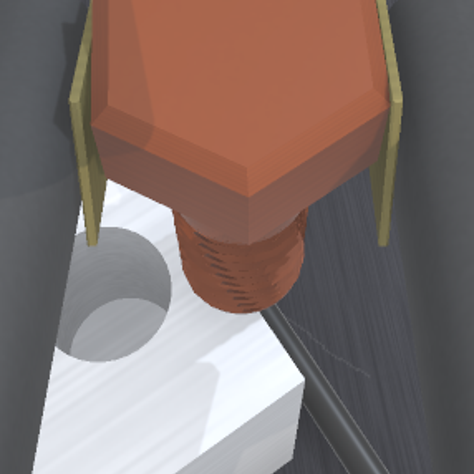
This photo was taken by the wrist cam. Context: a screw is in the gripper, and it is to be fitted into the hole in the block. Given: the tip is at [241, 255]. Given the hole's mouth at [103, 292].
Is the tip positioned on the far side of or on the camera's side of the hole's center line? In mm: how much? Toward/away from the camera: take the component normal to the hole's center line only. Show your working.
Tip at [241, 255], hole at [103, 292]
Gap along the axis ≈ 1.5 mm
Pushed straight in, it lands at [241, 259]
Its miss has a component of 1.8 px away from the camera
Scale that way ≈ 7.6 px/mm
Offset = 1.8 / 7.6 = 0.2 mm
=> Far side, 0.2 mm
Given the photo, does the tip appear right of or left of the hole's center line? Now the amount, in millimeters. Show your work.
Tip at [241, 255], hole at [103, 292]
Gap along the axis ≈ 1.5 mm
Pushed straight in, it lands at [241, 259]
Its miss has a component of 142.1 px right
Scale that way ≈ 7.83 px/mm
Offset = 142.1 / 7.83 = 18.1 mm
=> Right, 18.1 mm
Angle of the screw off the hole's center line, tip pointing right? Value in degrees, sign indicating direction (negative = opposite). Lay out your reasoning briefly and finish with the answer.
Tip at [241, 255]
50 mm back along its center line: [237, 67]
If it were straight, that would be at [236, 66]
The difference has a component of 0.5 px right
At about 11.07 px/mm, that's 0.5 / 11.07 = 0.0 mm
Its tail end leans asin(0.0 / 50) = 0° that way
=> 0
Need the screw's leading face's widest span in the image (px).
112 px
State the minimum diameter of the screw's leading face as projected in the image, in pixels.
109 px
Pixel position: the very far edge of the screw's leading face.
[229, 203]
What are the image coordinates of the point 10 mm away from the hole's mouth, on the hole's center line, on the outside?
[93, 266]
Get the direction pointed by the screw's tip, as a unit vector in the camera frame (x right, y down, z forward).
[0.00, 0.55, 0.83]
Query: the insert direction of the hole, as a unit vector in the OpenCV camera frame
[0.00, 0.56, 0.83]
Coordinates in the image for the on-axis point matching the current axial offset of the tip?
[102, 288]
